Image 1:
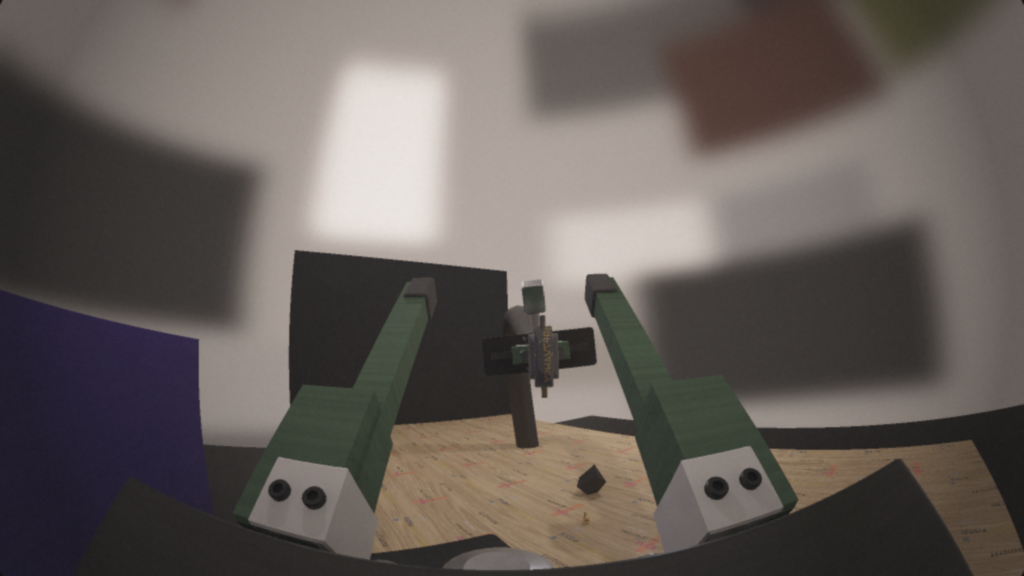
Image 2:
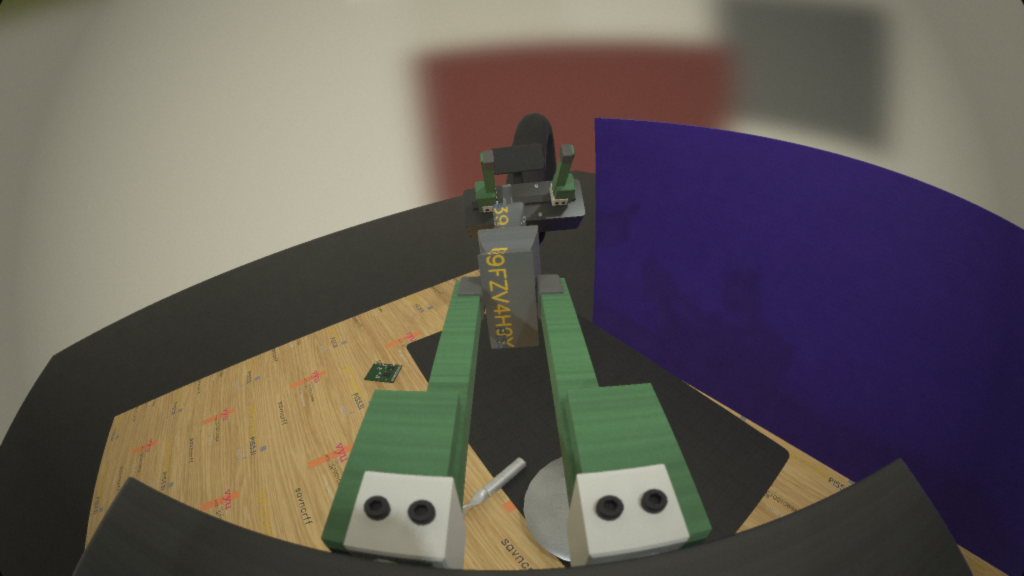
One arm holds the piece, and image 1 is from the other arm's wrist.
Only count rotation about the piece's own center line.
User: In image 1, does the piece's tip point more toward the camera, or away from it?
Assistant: Toward
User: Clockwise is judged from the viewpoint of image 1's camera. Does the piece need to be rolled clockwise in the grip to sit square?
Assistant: No
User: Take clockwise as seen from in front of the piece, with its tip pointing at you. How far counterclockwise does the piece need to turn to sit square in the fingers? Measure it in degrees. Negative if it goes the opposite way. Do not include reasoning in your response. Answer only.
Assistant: 4.3
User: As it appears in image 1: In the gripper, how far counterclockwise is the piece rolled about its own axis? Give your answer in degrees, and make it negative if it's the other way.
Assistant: -4.3
